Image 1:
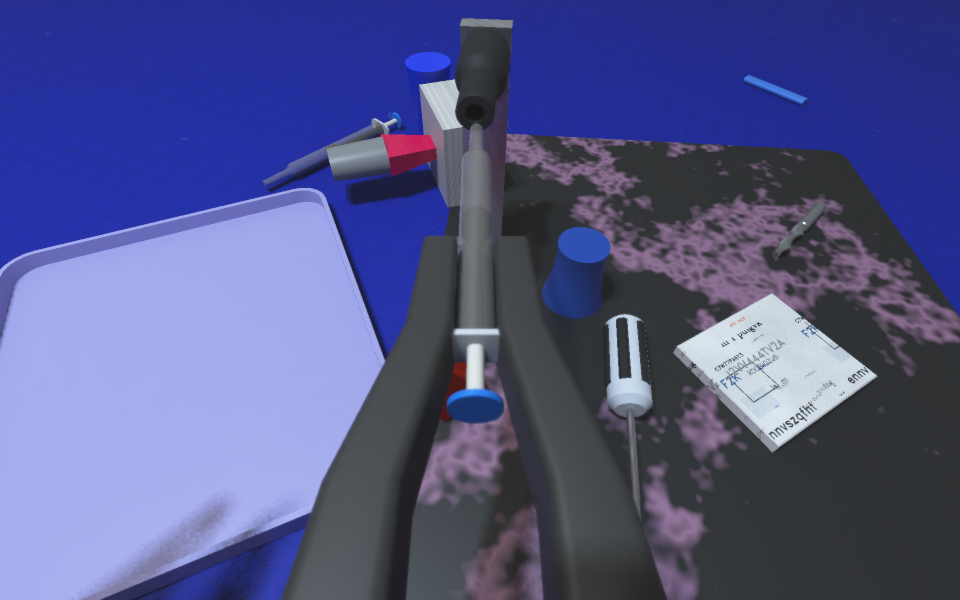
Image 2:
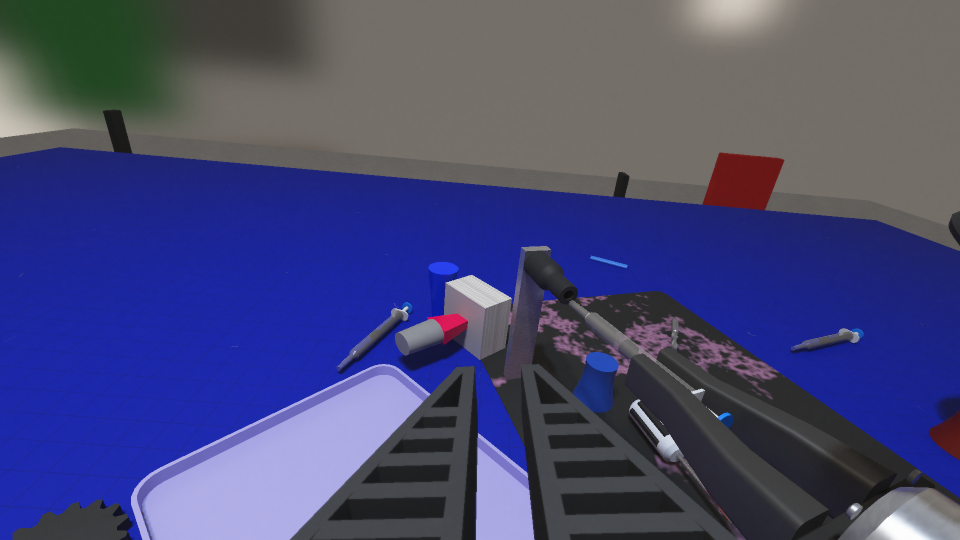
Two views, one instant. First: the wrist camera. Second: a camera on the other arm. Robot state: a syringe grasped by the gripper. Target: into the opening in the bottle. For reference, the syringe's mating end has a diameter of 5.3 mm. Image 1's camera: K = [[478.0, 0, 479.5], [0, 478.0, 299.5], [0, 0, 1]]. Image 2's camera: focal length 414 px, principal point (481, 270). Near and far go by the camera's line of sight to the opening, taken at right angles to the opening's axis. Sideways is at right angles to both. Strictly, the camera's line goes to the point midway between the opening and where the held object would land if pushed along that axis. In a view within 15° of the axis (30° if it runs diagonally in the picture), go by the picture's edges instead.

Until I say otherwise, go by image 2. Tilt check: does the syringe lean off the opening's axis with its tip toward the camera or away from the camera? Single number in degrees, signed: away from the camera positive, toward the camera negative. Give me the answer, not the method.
-2.7
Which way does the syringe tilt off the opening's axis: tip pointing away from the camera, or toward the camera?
toward
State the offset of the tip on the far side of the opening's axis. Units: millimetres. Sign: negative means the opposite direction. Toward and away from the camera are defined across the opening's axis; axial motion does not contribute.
+3.4
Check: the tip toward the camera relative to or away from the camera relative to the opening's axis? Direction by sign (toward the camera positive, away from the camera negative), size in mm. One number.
-3.4
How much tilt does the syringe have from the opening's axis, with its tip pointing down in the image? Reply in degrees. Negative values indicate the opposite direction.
+4.5
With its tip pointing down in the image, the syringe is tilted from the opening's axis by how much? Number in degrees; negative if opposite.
+4.5
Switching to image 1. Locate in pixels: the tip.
(476, 129)
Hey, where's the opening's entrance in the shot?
(474, 113)
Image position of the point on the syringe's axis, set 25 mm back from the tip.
(476, 169)
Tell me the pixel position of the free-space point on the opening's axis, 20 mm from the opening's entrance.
(468, 145)
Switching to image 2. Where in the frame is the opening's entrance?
(568, 295)
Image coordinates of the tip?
(571, 303)
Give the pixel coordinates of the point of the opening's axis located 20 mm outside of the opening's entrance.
(585, 311)
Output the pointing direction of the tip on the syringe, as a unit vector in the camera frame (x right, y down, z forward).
[-0.39, -0.40, 0.83]
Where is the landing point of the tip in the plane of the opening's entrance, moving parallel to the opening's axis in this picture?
(569, 300)
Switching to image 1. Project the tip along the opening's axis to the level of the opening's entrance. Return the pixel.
(477, 124)
